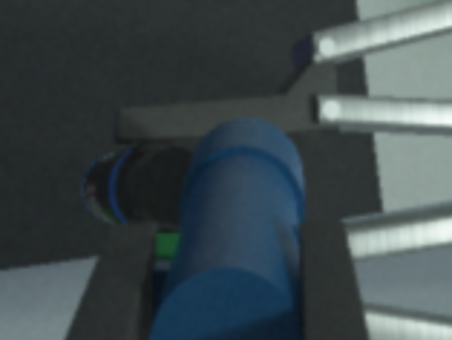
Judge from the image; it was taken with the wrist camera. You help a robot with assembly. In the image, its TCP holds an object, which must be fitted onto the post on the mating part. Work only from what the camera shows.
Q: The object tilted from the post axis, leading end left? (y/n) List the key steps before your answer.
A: Leading end at (245, 177)
50 mm back along its center line: (234, 274)
If it were straight, that would be at (312, 174)
The difference has a component of 71.5 px left
At about 5.83 px/mm, that's 71.5 / 5.83 = 12.3 mm
Its rear end leans asin(12.3 / 50) = 14° that way, so its leading end points right
So: No

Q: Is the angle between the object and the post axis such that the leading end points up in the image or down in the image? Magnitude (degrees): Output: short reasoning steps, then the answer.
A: Leading end at (245, 177)
50 mm back along its center line: (234, 274)
If it were straight, that would be at (312, 174)
The difference has a component of 100.3 px down in the image
At about 6.87 px/mm, that's 100.3 / 6.87 = 14.6 mm
Its rear end leans asin(14.6 / 50) = 17° that way, so its leading end points up in the image
So: Up, 17 degrees

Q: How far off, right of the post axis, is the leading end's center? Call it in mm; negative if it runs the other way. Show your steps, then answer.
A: Leading end at (245, 177), post at (174, 185)
Gap along the axis ≈ 11.5 mm
Pushed straight on, it lands at (234, 178)
Its miss has a component of 59.7 px right
Scale that way ≈ 4.42 px/mm
Offset = 59.7 / 4.42 = 13.5 mm
So: 13.5

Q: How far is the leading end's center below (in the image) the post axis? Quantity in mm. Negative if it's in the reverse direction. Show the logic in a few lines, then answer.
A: Leading end at (245, 177), post at (174, 185)
Gap along the axis ≈ 11.5 mm
Pushed straight on, it lands at (234, 178)
Its miss has a component of 7.3 px up in the image
Scale that way ≈ 5.03 px/mm
Offset = 7.3 / 5.03 = 1.5 mm
So: -1.5

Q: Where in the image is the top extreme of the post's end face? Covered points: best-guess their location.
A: (176, 146)

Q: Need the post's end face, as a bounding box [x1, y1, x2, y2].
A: [140, 147, 208, 224]

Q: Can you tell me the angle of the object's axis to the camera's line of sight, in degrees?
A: 16 degrees

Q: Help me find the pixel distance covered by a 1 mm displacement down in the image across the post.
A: 5.1
